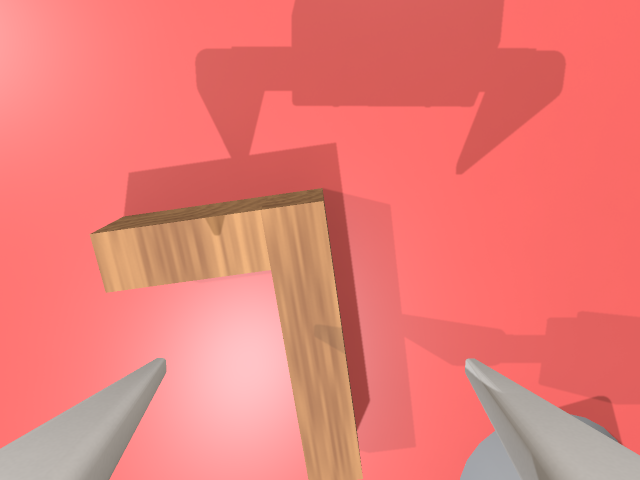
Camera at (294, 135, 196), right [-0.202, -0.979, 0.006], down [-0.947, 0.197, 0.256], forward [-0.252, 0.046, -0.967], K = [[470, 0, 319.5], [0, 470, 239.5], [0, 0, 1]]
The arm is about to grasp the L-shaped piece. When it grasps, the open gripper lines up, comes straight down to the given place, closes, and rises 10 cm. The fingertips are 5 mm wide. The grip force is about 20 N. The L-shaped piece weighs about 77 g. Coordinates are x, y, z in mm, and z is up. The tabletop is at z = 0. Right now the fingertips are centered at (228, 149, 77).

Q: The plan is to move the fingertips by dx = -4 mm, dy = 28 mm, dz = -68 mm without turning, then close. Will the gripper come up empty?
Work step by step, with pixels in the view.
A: Open fingertips: (153, 303) and (351, 303)
Their height above the table: 10 mm
Way in: clear.
The fingers overlap it by 21 mm from their tips.
Width at the pads: 23 mm
Once gripped, the pads press on it about 5° from head-on.
Weight: about 77 g
Center of mass: (275, 305), 14 mm horizontally from the middle of where it's gripped
The pads can hold that.
Answer: No
